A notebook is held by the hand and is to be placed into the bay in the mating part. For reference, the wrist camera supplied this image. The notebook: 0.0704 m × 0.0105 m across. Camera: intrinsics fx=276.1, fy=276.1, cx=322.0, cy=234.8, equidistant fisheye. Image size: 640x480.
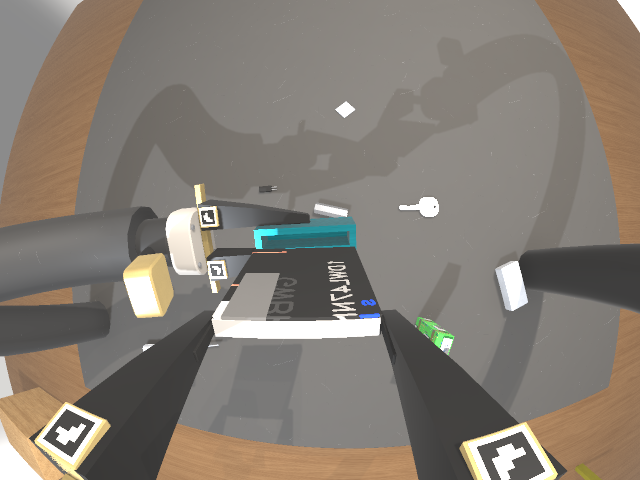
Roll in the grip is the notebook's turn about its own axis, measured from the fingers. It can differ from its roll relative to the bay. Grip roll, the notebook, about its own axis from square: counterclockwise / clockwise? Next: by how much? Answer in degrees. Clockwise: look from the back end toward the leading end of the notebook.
0°
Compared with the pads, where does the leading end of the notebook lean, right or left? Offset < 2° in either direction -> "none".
none
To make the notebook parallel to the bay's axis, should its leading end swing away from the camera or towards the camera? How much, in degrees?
0°
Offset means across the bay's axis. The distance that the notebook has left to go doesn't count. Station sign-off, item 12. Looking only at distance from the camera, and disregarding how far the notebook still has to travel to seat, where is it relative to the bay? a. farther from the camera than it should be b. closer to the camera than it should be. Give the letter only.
a
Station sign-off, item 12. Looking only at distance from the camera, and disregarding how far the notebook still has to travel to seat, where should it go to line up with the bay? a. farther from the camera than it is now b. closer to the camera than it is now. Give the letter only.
b
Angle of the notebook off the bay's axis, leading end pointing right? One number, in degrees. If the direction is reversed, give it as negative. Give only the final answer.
-1
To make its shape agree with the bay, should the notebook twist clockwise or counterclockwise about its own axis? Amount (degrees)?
Counterclockwise, 2°
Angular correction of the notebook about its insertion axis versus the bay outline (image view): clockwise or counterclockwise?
counterclockwise
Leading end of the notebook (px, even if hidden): (304, 254)
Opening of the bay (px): (305, 240)
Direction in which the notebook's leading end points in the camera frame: [-0.02, -0.27, 0.96]
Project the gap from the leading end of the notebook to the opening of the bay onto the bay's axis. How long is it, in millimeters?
Unclear from this far: roughly 21 to 44 mm. A closer look would help.
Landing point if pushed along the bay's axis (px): (306, 242)
